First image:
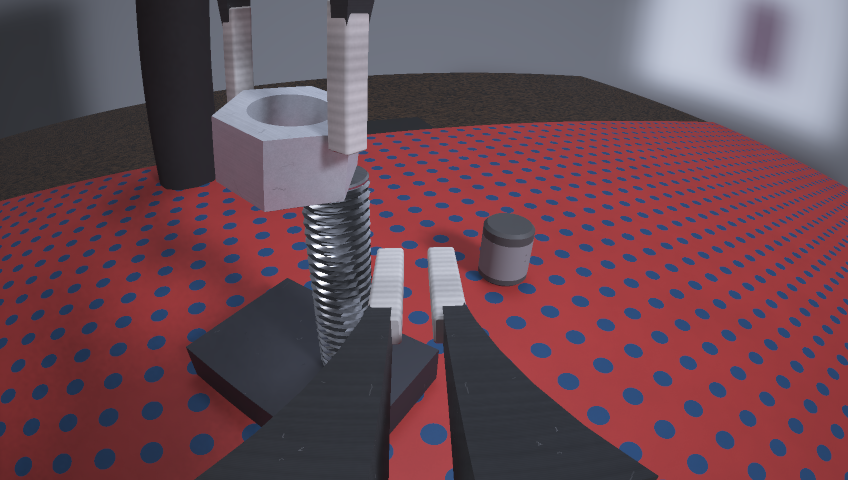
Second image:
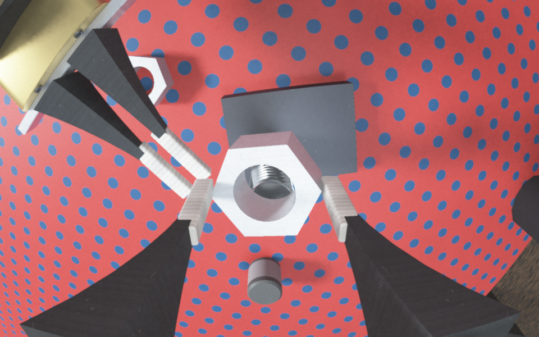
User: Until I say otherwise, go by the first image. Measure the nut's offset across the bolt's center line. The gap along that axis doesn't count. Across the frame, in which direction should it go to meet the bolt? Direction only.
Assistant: right

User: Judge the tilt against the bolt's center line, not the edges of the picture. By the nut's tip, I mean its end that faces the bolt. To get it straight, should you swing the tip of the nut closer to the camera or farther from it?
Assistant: closer

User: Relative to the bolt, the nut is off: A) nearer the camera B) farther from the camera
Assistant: A

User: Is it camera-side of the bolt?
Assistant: Yes.

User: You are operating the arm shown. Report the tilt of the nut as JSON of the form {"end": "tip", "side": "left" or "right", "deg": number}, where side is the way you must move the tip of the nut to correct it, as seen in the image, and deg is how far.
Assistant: {"end": "tip", "side": "right", "deg": 6}

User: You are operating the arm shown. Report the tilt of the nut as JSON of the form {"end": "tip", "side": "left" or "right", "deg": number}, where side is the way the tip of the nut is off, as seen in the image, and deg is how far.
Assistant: {"end": "tip", "side": "left", "deg": 6}

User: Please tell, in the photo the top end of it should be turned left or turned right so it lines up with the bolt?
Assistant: left
